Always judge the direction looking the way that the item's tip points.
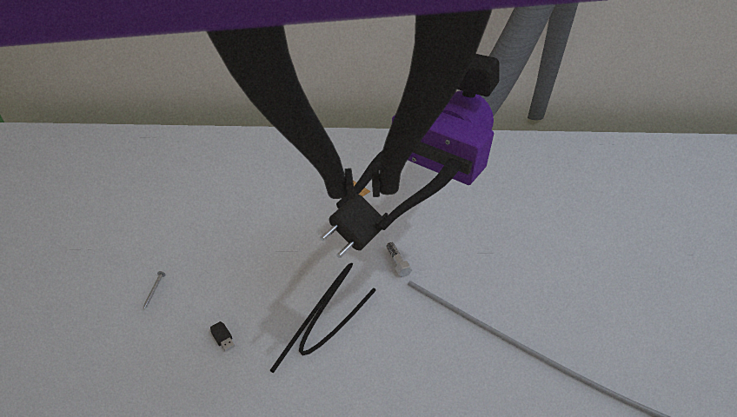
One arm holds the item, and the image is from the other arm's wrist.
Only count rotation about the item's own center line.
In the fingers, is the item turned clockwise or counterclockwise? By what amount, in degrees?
29° counterclockwise
